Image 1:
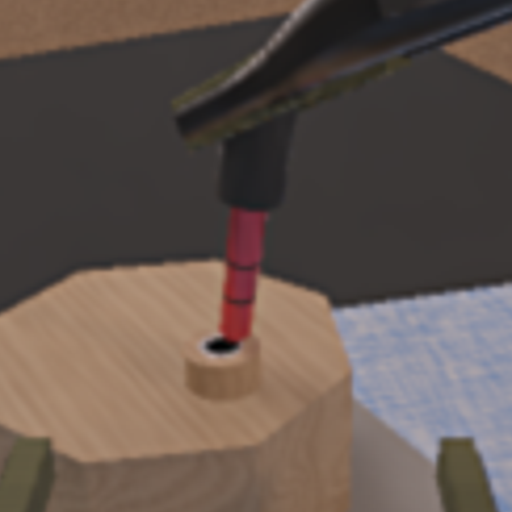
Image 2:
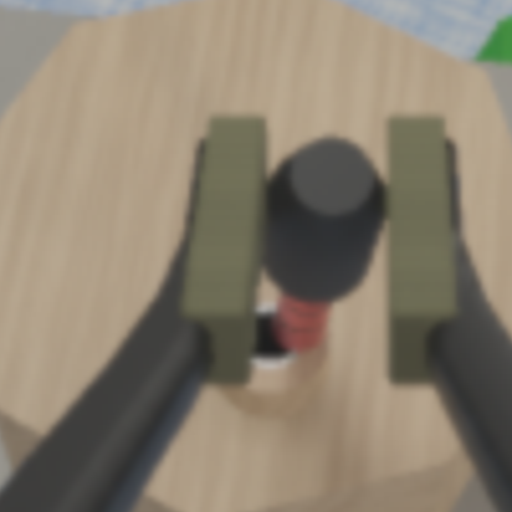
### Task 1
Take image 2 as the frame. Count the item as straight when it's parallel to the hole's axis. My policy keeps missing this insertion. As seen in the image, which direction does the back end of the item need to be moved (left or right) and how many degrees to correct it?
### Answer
Left, 3 degrees
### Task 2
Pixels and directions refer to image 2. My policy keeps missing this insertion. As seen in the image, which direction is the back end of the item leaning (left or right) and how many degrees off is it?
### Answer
Right, 3 degrees
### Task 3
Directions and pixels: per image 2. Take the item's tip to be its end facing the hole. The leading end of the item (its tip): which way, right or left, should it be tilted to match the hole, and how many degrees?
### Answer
Right, 3°
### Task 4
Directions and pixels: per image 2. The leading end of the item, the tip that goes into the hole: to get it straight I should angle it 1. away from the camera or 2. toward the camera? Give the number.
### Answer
2
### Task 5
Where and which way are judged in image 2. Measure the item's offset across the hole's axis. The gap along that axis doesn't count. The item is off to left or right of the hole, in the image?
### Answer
Right
